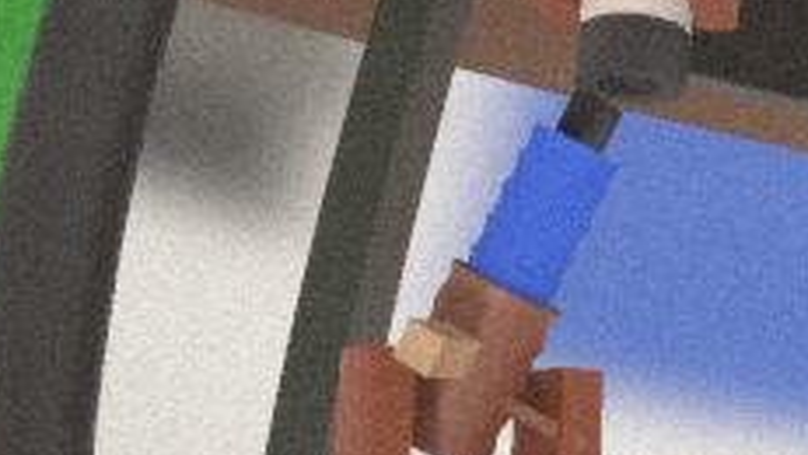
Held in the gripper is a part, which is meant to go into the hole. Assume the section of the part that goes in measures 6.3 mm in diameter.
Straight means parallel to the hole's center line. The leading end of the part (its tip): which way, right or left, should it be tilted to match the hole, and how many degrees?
Left, 23°
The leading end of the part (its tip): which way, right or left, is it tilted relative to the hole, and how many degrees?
Right, 23°
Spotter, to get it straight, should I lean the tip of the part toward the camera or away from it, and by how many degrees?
Away from the camera, 11°
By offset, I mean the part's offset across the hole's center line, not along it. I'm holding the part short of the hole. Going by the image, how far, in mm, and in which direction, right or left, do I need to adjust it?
3 mm, right
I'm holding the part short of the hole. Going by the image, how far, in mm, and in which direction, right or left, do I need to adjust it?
3 mm, right
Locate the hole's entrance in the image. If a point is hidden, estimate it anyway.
[630, 87]
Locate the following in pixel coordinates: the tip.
[599, 100]
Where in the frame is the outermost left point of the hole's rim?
[599, 84]
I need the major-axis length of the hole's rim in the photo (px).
61 px
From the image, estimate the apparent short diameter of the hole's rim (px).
19 px
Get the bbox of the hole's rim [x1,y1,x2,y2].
[599, 77, 661, 96]
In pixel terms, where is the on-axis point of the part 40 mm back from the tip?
[446, 412]
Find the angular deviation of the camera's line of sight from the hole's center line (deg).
72°
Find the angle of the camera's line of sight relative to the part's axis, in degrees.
85°
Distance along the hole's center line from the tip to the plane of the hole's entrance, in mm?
2 mm
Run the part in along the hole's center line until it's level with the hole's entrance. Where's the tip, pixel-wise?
[601, 83]
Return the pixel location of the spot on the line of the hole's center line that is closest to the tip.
[629, 104]
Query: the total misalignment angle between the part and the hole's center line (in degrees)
25°
